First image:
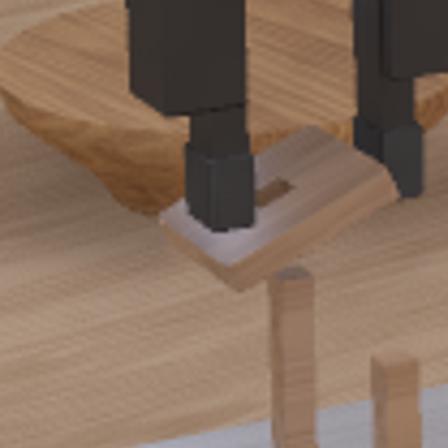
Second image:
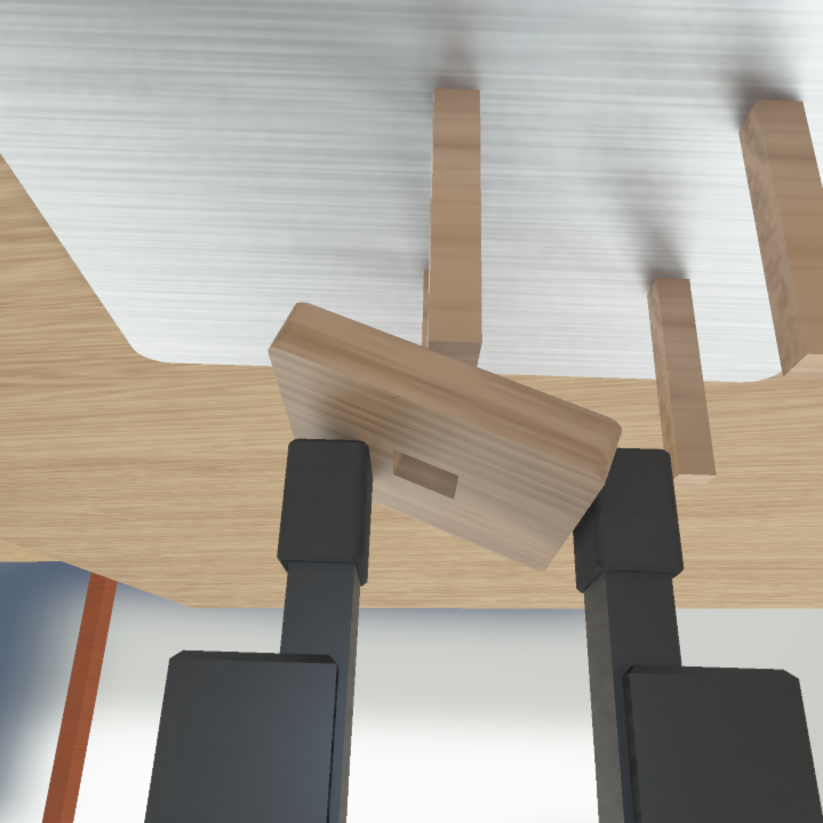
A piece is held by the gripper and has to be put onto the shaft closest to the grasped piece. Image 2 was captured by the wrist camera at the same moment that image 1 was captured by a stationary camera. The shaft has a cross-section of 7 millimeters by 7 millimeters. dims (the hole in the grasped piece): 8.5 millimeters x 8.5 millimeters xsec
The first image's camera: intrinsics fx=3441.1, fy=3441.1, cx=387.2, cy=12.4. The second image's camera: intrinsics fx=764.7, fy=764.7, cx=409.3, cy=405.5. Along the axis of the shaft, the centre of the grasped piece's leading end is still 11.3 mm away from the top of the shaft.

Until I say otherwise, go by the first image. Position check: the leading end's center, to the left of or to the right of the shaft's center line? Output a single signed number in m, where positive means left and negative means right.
0.0012
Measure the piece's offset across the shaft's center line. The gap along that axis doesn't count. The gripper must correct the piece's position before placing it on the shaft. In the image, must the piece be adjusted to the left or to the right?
To the right
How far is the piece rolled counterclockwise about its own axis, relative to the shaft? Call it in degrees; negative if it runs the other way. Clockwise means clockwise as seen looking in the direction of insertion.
1
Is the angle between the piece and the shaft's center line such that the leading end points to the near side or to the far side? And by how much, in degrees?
Far side, 6°
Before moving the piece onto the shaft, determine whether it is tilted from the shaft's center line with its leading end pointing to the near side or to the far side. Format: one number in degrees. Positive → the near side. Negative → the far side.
-6
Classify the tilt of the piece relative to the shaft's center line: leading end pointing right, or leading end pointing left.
Right
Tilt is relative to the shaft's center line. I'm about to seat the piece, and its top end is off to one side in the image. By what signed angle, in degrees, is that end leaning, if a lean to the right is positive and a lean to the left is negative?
-21°
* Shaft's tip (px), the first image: [290, 273]
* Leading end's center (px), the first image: [283, 220]
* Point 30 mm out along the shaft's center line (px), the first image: [286, 131]
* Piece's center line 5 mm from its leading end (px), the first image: [273, 199]
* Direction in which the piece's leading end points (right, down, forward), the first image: [0.37, 0.85, 0.38]
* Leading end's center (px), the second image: [444, 431]
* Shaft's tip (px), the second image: [453, 354]
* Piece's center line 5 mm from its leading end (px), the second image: [429, 464]
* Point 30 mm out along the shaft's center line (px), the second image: [451, 579]
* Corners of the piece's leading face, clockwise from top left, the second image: [293, 295], [627, 422], [557, 532], [324, 436]
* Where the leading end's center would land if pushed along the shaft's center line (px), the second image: [445, 352]
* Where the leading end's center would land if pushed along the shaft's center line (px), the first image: [284, 273]
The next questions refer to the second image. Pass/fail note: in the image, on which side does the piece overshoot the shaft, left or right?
Left
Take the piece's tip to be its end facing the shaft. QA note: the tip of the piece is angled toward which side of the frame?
Right
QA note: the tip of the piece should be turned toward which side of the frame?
Left
